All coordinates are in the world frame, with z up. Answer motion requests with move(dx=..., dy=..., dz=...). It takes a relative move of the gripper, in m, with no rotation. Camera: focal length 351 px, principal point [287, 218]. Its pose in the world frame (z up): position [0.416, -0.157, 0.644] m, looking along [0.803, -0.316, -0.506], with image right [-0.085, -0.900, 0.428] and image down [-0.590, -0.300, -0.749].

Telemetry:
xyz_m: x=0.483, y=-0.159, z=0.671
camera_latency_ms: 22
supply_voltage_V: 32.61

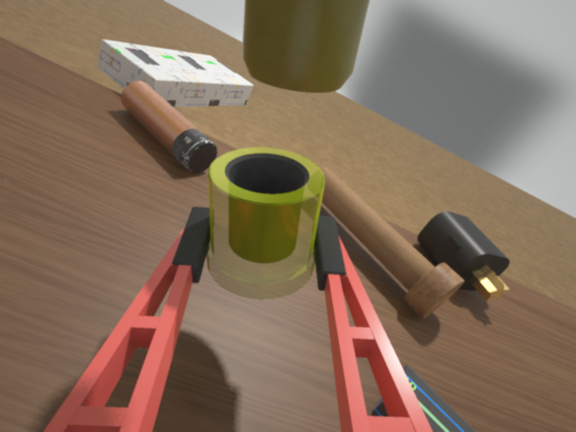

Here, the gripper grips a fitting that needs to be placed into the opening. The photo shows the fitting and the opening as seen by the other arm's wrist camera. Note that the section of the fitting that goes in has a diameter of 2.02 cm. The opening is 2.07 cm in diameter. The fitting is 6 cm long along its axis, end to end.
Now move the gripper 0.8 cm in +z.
move(dx=0.000, dy=0.000, dz=0.008)

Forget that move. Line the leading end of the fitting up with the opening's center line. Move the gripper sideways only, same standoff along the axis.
move(dx=0.016, dy=0.003, dz=-0.001)
